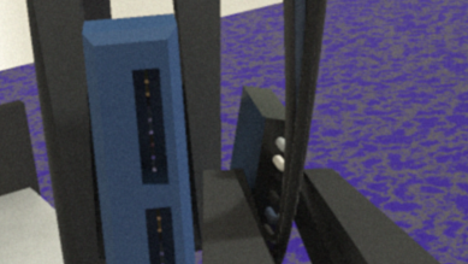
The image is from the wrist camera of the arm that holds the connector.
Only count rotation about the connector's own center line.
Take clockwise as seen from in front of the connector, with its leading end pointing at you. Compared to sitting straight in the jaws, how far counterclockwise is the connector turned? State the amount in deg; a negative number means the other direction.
+8
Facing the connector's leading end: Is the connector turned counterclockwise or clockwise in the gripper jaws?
counterclockwise
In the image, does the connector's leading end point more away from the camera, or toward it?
away
